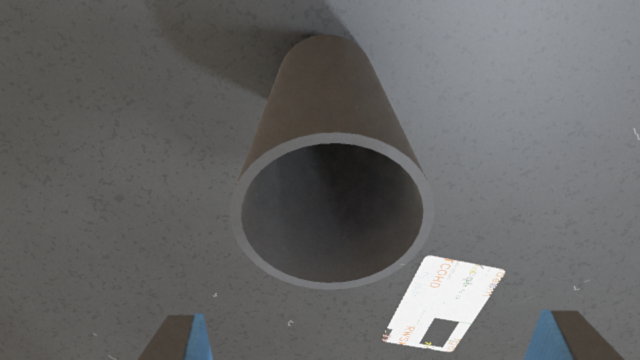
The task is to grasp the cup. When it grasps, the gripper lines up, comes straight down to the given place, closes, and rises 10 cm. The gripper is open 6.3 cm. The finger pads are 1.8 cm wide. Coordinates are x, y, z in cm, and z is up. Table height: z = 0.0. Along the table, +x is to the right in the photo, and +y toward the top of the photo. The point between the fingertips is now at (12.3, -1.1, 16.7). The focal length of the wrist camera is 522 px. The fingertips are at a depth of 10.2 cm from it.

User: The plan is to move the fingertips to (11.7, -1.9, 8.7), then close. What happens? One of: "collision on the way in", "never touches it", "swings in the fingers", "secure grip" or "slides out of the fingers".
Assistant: collision on the way in
